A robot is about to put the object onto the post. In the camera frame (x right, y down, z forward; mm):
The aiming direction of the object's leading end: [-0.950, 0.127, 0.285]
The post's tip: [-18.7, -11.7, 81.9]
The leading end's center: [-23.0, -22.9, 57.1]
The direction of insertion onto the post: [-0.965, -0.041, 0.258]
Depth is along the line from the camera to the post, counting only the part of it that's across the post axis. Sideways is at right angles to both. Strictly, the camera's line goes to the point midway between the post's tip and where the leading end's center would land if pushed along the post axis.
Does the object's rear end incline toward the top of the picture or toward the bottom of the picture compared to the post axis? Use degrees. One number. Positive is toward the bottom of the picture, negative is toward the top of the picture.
-9.8

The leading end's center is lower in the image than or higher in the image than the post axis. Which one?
higher

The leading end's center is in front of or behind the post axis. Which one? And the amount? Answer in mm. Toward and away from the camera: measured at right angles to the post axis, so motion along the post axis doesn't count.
21.6 mm in front
